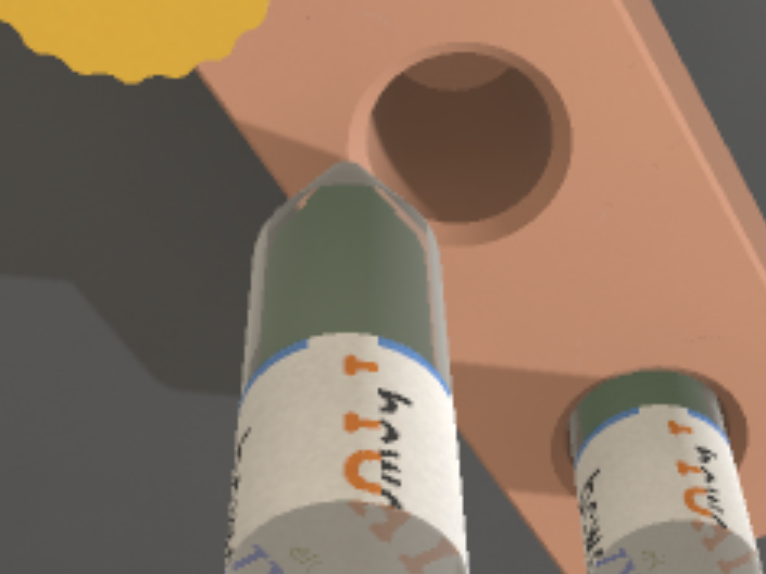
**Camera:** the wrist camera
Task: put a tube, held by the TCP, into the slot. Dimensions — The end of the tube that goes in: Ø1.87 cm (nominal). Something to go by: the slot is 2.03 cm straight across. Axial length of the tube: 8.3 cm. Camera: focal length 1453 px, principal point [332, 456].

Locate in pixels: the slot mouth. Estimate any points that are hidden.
[459, 149]
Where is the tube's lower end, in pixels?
[346, 180]
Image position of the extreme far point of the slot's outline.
[454, 231]
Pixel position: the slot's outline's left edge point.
[365, 147]
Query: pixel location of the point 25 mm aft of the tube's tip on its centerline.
[346, 313]
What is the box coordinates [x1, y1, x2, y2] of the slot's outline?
[365, 60, 553, 231]
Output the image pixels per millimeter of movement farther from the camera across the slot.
8.5
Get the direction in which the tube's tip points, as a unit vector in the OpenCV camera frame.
[0.01, -0.65, 0.76]
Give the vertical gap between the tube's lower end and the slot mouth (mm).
1
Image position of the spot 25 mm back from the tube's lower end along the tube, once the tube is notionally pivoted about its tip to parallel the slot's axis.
[335, 305]
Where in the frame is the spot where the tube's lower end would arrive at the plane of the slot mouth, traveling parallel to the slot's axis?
[347, 174]
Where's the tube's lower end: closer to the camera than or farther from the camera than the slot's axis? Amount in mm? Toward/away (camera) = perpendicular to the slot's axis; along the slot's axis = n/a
3 mm farther
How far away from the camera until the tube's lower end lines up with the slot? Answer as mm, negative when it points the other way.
-3
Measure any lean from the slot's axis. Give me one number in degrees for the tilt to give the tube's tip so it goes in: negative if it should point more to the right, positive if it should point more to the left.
-2°
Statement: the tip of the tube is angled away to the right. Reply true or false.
false
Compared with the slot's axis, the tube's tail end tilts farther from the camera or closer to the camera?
Farther
